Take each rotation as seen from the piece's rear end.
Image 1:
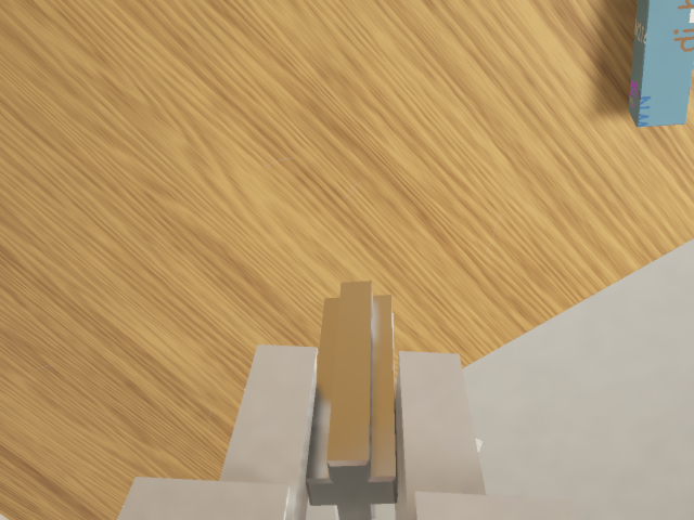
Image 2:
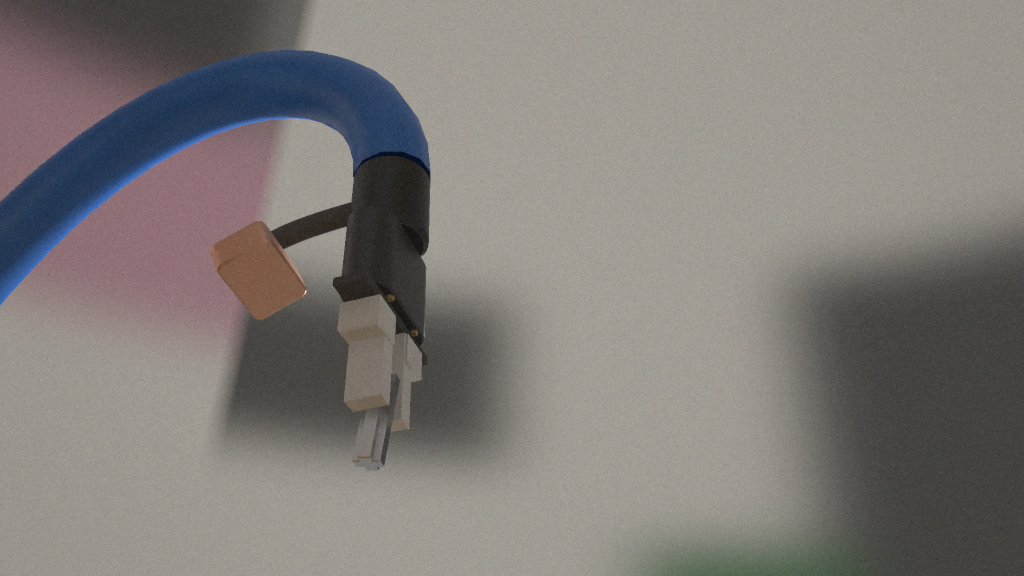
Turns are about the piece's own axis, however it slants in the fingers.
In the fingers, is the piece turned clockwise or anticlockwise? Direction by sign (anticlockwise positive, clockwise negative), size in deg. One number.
7
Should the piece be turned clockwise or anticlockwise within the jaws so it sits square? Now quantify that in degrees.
Clockwise, 7°
